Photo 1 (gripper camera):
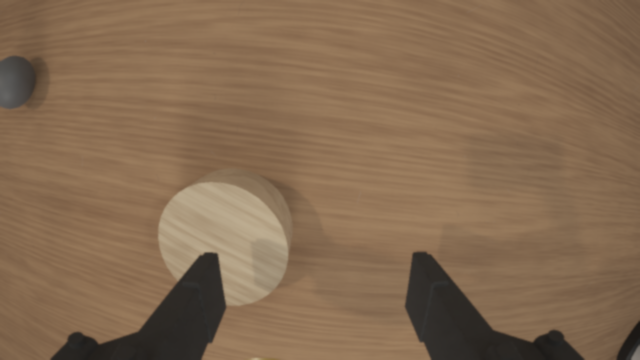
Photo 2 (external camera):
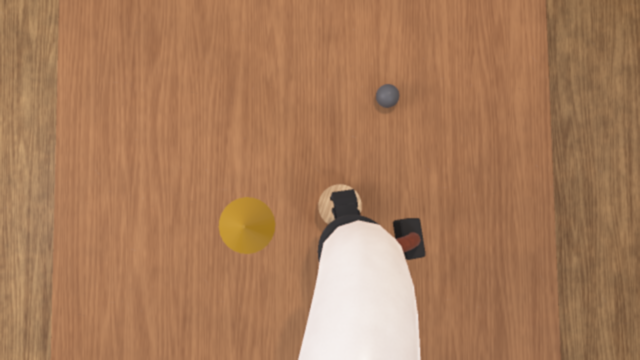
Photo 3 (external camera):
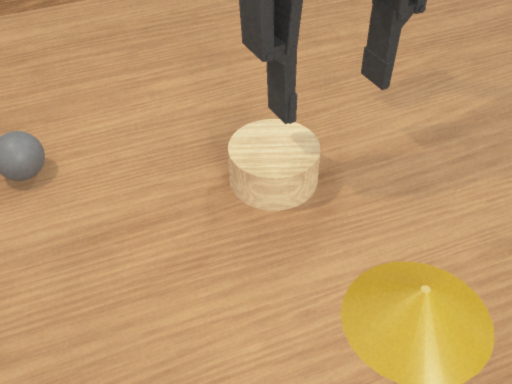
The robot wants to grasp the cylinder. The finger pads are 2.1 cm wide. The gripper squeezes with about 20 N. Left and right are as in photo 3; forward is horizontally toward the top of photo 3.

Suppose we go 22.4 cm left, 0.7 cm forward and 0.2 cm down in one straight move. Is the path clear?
Yes.
